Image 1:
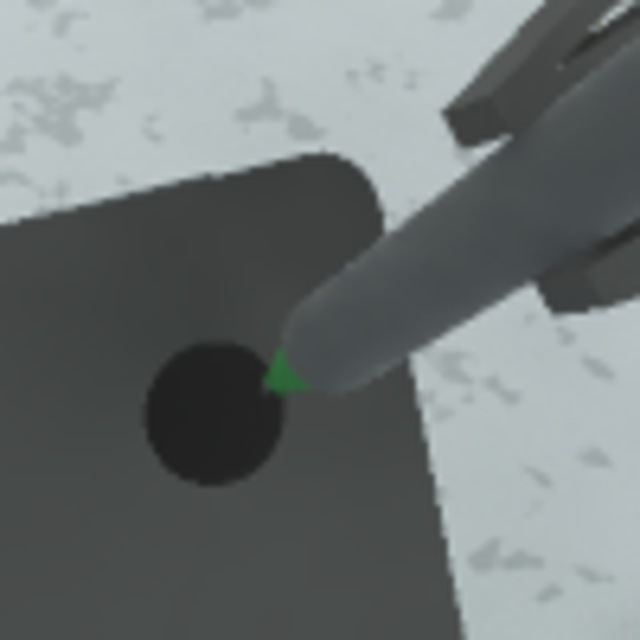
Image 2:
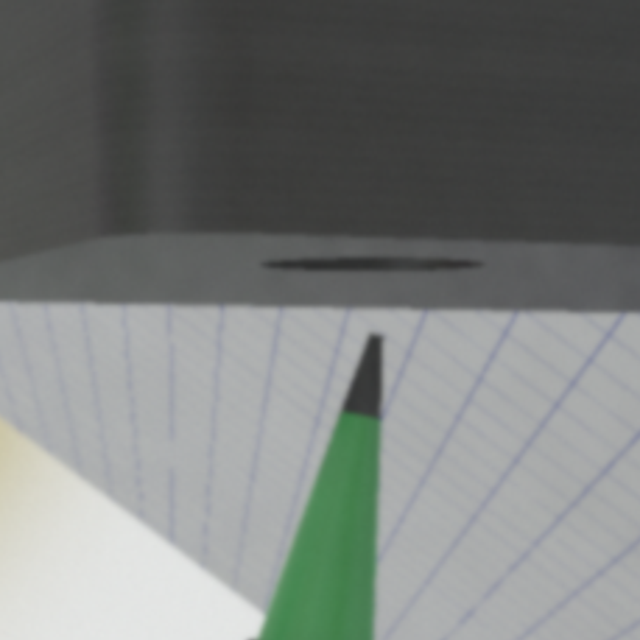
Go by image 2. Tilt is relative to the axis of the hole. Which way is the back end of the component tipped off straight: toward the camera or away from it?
The back end is tipped toward the camera.
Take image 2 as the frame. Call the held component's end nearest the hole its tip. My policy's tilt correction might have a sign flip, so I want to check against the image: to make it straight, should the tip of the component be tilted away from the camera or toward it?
The tip should be tilted toward the camera.
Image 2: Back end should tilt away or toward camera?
away
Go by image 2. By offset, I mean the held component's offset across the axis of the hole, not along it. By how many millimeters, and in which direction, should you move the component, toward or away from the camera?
3 mm away from the camera
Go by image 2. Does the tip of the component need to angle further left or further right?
Further left
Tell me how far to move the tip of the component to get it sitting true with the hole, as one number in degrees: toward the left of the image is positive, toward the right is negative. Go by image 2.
11°
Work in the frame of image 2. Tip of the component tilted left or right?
Right
